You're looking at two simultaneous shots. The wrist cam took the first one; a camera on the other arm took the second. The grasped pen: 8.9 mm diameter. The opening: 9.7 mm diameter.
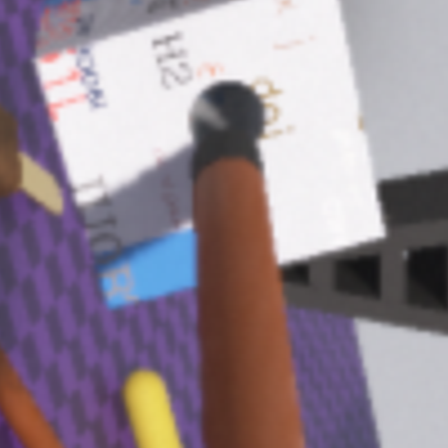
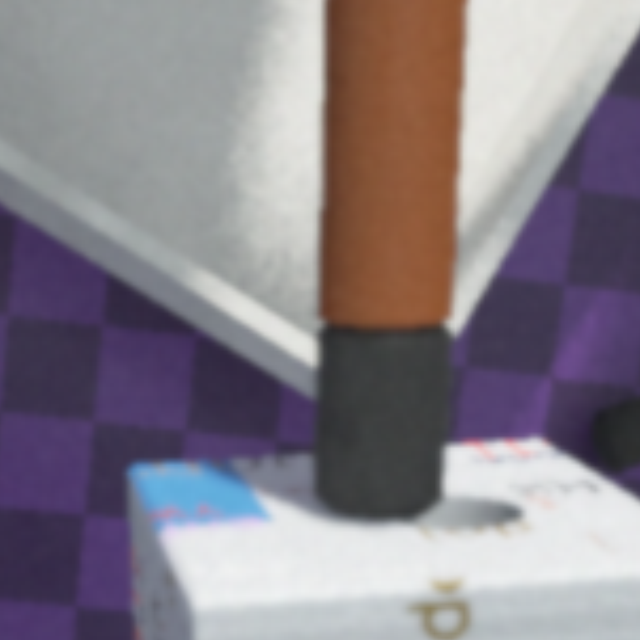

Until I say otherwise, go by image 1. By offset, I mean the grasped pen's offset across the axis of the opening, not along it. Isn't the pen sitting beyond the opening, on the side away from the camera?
Yes
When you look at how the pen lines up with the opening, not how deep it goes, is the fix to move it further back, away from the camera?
No
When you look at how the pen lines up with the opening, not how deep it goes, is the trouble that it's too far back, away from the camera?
Yes
